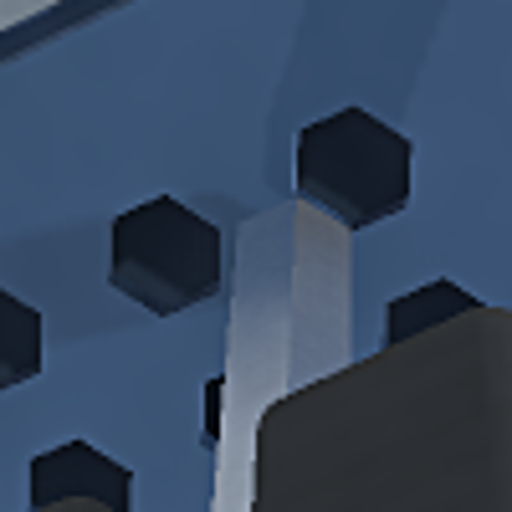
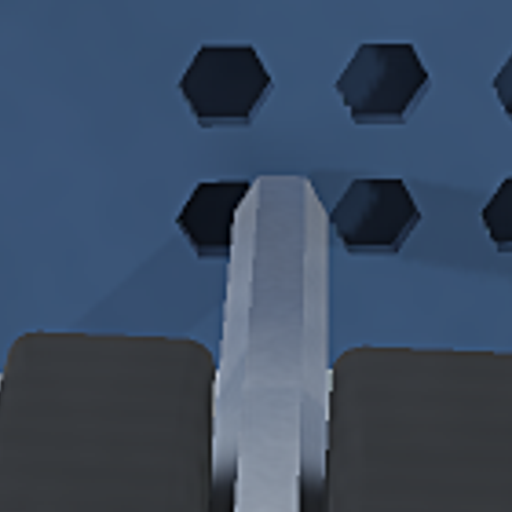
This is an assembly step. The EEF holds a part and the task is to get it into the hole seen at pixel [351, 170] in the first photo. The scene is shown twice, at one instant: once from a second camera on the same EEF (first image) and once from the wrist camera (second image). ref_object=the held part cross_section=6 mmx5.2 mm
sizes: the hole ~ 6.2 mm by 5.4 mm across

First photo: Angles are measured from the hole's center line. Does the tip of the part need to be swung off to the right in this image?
Yes.
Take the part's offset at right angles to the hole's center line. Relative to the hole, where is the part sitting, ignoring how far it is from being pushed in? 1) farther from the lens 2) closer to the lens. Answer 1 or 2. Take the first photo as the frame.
1
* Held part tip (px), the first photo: [293, 254]
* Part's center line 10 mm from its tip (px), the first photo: [288, 342]
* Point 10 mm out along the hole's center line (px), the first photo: [320, 251]
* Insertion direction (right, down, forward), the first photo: [0.18, -0.52, 0.83]
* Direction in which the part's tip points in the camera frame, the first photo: [0.06, -0.53, 0.84]
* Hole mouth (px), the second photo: [222, 219]
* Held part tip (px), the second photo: [281, 212]
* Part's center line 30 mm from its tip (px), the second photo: [270, 426]
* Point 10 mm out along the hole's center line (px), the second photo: [234, 291]
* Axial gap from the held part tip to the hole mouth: 2.6 mm
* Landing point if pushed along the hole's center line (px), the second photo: [277, 194]
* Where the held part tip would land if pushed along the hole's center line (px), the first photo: [301, 233]
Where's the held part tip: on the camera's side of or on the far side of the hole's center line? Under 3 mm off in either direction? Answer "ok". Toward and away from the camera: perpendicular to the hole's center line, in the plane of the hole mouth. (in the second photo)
ok
